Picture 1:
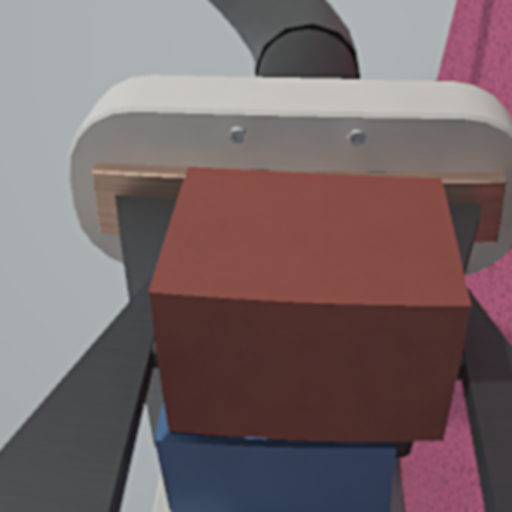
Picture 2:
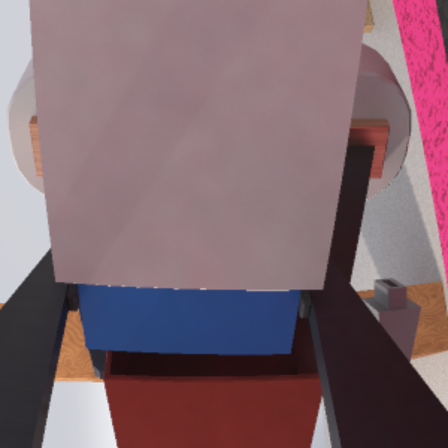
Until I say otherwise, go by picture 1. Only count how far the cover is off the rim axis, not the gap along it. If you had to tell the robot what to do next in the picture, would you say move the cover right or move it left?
I'd say move it left.

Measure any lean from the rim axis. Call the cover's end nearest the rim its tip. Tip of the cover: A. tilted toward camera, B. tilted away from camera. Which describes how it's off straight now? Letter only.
B

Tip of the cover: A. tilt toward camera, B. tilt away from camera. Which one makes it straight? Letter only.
A

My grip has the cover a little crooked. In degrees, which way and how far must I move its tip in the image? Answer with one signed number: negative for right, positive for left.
-2°

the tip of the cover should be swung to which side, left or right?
right
